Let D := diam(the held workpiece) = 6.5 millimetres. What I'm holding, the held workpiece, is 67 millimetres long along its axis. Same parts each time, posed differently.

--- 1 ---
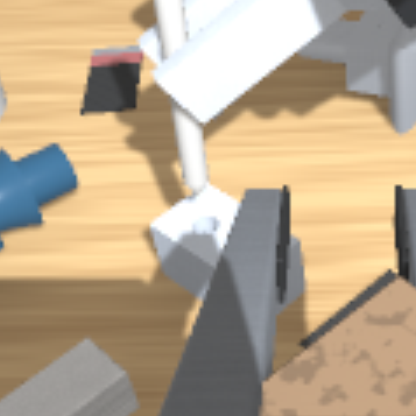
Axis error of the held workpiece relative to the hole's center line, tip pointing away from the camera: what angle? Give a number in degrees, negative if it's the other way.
-10
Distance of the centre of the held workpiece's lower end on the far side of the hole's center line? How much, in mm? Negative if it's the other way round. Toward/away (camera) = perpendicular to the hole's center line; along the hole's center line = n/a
1
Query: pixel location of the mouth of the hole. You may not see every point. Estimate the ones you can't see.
(205, 225)
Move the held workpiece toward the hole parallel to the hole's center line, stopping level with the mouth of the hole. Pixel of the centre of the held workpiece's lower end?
(204, 222)

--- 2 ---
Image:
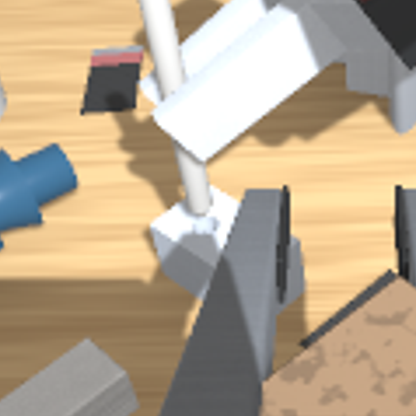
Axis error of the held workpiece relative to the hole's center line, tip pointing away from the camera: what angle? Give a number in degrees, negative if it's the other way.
0
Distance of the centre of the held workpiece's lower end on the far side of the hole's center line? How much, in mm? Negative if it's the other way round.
0
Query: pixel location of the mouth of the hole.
(205, 225)
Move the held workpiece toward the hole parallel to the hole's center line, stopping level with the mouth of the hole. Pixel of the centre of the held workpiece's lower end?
(205, 225)

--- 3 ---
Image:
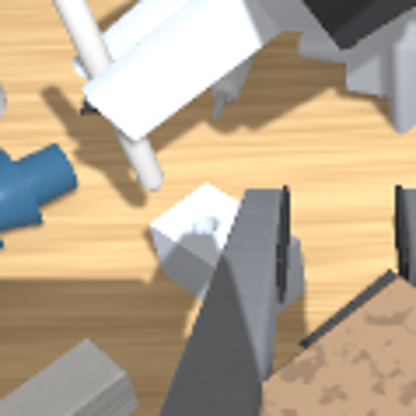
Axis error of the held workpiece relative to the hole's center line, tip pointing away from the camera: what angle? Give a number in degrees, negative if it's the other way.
1
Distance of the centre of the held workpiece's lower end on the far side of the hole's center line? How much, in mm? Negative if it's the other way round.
6
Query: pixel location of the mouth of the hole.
(205, 225)
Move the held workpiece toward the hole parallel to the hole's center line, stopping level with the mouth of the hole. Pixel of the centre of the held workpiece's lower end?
(164, 218)

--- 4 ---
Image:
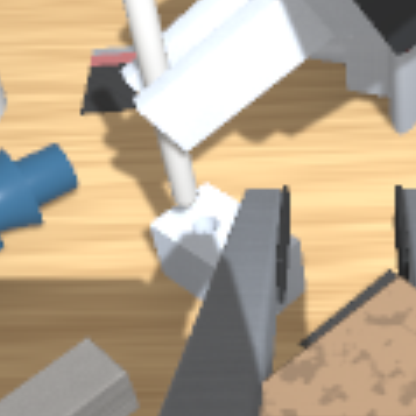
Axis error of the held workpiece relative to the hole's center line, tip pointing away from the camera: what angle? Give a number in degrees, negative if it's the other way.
0
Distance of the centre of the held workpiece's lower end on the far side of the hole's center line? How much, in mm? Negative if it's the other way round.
-2
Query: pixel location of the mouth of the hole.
(205, 225)
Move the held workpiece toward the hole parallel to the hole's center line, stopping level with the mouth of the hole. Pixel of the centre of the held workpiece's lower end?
(194, 233)

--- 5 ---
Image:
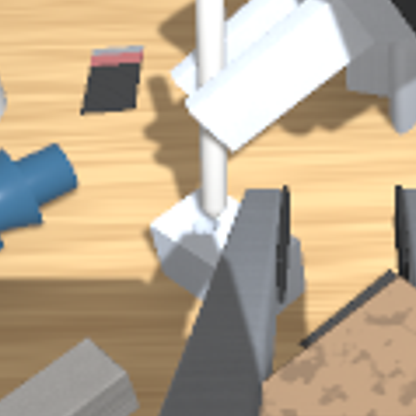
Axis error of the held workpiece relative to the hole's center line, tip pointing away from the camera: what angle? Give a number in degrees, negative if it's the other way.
-7
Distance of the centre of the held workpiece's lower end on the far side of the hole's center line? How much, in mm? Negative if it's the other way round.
0
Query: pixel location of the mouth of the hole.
(205, 225)
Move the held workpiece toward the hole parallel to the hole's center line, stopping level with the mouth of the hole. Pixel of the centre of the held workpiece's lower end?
(215, 222)

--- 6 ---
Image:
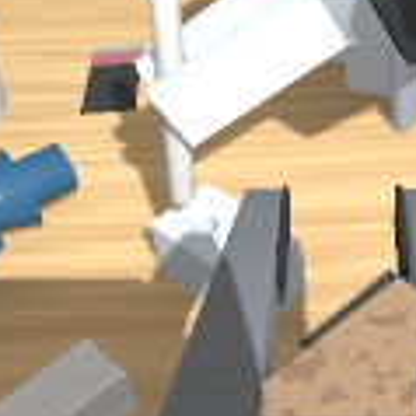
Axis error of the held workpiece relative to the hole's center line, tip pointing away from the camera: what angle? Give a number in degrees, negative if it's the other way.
-2
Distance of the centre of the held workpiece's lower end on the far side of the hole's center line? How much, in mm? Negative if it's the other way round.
0
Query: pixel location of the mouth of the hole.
(205, 225)
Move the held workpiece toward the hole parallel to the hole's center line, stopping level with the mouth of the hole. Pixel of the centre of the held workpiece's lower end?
(189, 230)

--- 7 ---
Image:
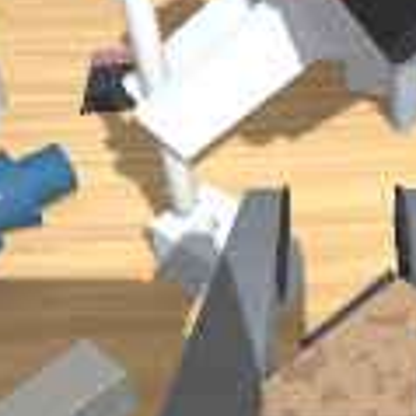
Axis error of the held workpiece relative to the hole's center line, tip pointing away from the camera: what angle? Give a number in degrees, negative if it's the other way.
0
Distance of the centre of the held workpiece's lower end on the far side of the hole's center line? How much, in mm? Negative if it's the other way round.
0
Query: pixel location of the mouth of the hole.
(205, 225)
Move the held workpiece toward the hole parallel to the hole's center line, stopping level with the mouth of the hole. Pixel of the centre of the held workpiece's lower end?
(192, 229)

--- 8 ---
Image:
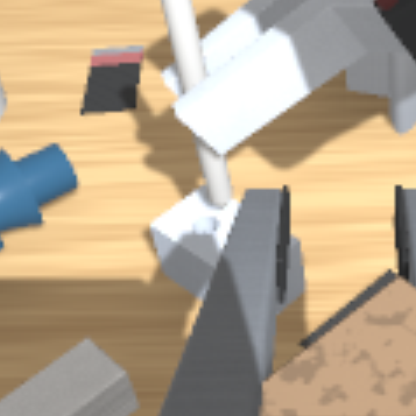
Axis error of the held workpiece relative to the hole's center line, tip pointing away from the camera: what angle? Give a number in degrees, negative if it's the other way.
-1
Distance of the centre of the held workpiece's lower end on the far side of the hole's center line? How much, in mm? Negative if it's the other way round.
3
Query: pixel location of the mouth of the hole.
(205, 225)
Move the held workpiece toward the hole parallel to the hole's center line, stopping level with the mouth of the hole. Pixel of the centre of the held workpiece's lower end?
(224, 214)
